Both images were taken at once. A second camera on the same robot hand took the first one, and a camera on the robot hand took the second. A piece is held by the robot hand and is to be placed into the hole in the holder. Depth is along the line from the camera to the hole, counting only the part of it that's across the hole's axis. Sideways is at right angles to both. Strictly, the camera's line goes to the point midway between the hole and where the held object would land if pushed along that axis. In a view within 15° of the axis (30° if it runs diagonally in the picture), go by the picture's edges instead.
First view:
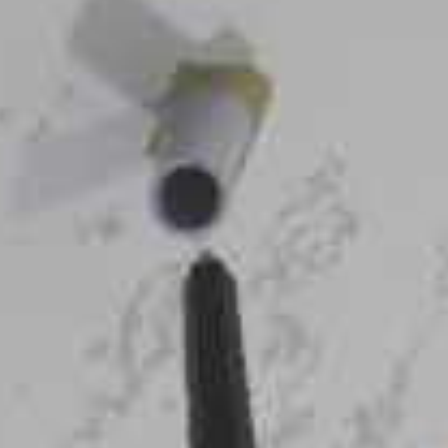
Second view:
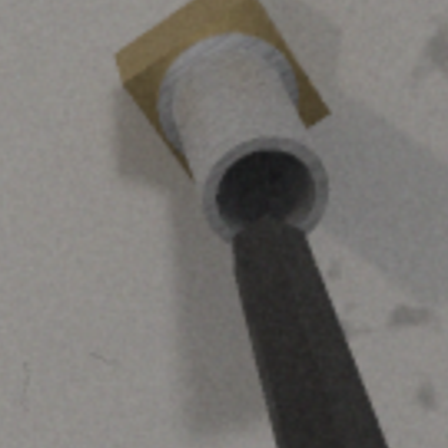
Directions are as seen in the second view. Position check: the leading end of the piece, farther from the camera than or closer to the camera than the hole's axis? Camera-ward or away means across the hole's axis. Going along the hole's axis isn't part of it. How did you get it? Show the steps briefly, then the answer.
The second view: leading end at [260, 227], hole at [265, 195]
The first view: leading end at [206, 248], hole at [189, 198]
Let g be the gap along the axis, d the offset away from the second view's camera, and s the offset to the right in the second view
s ≈ -2.0 mm
In the second view it looks 3.3 mm out along the axis: 0.37 g + 0.93 d + 0.01 s = 3.3
In the first view it looks 7.3 mm out along the axis: 0.37 g - 0.33 d + 0.87 s = 7.3
Solving: g = 20.4 mm, d = -4.5 mm
So: Closer

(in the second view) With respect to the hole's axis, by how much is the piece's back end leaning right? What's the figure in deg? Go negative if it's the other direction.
-1

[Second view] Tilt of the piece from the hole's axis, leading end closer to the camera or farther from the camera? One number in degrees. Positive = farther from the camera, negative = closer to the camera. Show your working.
Leading end at [260, 227]
50 mm back along its center line: [300, 352]
If it were straight, that would be at [330, 410]
The difference has a component of 62.9 px closer to the camera
At about 9.19 px/mm, that's 62.9 / 9.19 = 6.8 mm
Its back end leans asin(6.8 / 50) = 8° that way, so its leading end points farther from the camera
So: 8
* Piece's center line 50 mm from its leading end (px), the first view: [219, 421]
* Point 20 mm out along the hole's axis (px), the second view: [289, 252]
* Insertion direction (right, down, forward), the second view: [0.08, -0.45, 0.89]
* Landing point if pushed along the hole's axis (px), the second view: [238, 170]
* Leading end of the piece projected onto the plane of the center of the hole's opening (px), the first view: [214, 203]
